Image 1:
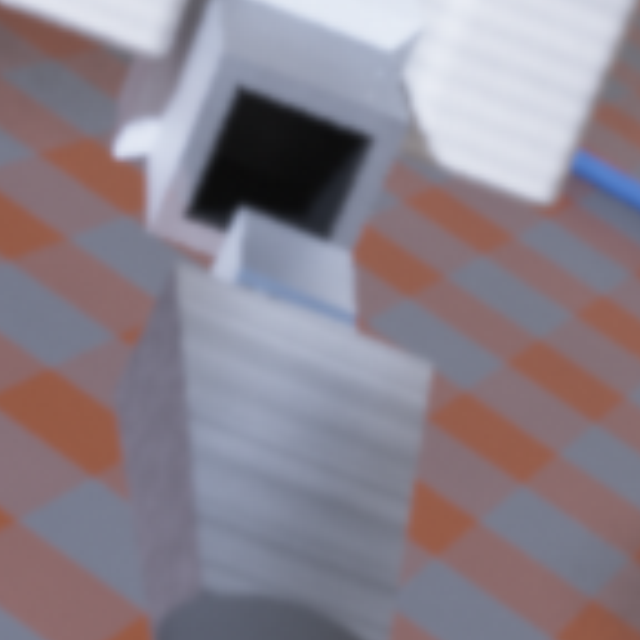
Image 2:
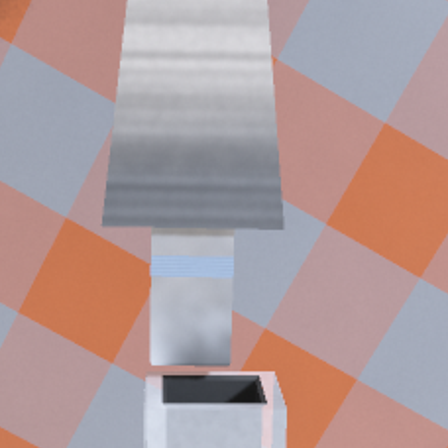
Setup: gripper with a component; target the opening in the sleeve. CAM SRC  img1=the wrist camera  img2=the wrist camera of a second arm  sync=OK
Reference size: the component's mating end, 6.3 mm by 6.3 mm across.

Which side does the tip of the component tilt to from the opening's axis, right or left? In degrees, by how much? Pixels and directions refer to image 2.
0.7° left

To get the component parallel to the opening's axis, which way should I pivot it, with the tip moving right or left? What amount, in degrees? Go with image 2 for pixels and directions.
0.7° right

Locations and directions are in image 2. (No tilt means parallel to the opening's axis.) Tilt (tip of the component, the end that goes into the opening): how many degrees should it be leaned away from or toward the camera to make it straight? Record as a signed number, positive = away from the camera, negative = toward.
4.5°

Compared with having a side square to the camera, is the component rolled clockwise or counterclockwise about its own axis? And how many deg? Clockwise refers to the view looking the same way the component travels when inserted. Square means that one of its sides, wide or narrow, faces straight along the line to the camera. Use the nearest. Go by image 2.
0.6° clockwise

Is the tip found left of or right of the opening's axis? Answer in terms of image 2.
Left

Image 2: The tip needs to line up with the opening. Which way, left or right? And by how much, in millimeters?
2 mm right

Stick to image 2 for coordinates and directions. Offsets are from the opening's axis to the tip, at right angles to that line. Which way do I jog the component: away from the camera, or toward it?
toward

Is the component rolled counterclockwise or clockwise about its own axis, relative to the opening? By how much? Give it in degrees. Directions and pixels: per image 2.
1.9° clockwise

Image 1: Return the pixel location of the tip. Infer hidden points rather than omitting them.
(271, 278)

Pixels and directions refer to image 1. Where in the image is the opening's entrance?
(278, 177)

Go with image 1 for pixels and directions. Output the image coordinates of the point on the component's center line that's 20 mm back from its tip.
(271, 477)

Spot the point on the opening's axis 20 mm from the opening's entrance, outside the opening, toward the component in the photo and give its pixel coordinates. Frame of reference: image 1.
(298, 339)

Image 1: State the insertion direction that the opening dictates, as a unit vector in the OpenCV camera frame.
[-0.02, -0.53, 0.85]

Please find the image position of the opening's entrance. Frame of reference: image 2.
(212, 388)

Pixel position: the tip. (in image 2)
(190, 359)

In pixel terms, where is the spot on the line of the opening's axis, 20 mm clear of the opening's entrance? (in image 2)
(216, 120)

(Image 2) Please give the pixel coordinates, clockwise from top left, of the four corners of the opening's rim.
(166, 376), (255, 376), (262, 402), (166, 402)

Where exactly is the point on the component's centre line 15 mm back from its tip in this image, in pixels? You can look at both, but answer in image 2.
(194, 169)

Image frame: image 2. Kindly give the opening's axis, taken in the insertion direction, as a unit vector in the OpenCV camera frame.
[0.00, 0.94, 0.34]

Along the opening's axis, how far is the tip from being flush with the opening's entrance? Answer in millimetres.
1 mm

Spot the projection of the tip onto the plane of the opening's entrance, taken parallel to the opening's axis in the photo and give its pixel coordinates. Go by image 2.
(190, 372)

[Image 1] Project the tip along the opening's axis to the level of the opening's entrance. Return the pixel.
(271, 269)
